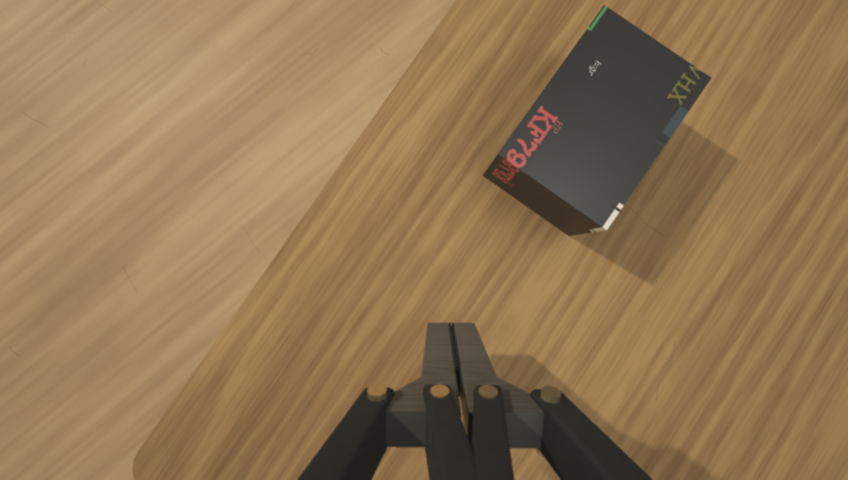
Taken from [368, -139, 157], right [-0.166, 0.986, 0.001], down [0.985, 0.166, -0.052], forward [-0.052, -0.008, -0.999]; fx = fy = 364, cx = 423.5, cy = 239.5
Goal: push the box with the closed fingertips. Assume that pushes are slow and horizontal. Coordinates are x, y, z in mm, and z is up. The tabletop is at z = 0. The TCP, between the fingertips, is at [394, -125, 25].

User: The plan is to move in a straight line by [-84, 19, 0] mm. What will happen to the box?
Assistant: It slides, and turns clockwise by about 25° (seen from above).
